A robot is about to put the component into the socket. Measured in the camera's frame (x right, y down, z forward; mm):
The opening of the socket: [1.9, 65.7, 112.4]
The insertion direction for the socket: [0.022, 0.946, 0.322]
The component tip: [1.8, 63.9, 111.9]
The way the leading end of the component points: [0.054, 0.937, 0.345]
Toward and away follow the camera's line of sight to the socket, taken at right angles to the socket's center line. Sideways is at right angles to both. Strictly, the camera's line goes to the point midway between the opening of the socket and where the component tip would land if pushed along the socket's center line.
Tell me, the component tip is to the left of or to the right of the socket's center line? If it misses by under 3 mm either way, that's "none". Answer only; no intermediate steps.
none

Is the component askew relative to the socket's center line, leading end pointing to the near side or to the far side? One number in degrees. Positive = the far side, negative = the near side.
+1

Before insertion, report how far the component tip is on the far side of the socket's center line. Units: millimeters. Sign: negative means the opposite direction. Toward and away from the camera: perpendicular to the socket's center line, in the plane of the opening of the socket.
0

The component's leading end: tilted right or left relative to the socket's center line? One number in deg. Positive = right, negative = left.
+2
